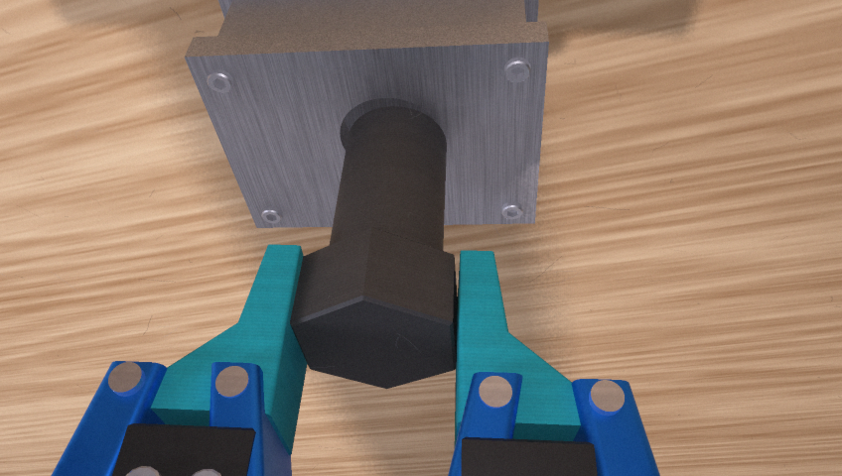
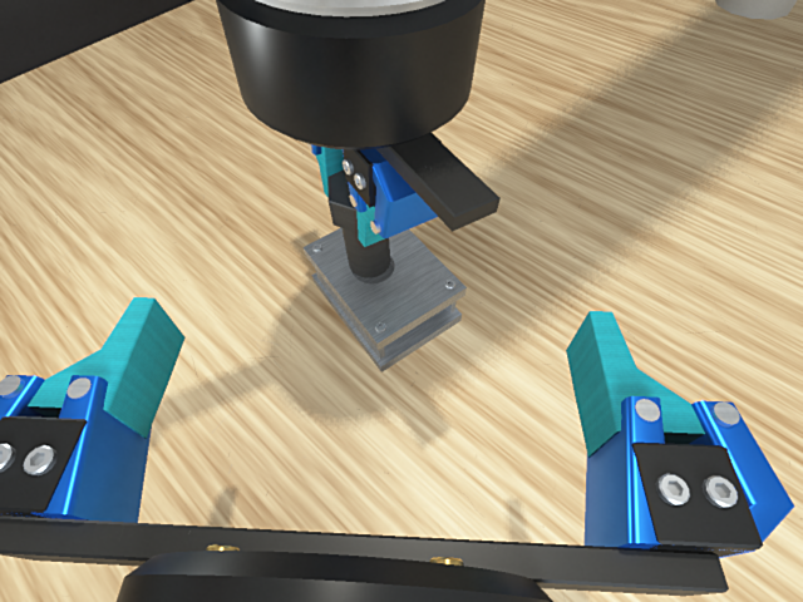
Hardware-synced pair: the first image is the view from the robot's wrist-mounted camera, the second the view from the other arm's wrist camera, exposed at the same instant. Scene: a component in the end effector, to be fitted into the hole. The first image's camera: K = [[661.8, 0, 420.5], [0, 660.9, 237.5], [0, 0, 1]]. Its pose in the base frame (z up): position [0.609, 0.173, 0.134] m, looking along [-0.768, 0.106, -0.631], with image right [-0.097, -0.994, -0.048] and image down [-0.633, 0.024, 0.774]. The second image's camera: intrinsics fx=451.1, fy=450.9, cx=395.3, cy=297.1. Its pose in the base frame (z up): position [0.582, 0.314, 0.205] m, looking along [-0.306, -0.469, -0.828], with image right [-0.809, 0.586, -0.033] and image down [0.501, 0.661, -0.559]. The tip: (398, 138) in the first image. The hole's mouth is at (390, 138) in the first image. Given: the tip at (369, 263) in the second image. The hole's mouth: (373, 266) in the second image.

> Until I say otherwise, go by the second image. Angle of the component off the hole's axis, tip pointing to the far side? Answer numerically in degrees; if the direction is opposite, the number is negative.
0
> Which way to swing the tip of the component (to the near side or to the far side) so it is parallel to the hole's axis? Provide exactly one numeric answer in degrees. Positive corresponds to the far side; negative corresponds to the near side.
0
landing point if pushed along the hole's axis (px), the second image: (370, 264)
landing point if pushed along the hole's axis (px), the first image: (398, 135)
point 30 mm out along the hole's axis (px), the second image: (367, 223)
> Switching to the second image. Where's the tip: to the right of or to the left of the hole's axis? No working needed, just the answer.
left
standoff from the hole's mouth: 0.09 cm
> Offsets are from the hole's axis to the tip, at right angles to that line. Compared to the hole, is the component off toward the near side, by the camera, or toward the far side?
Toward the far side, 1.2 mm.
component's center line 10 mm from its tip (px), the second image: (368, 250)
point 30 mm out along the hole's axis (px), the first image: (377, 250)
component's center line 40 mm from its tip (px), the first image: (381, 297)
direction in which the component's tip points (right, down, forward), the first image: [0.05, -0.77, 0.63]
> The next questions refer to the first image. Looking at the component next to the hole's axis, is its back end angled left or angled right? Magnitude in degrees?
0°
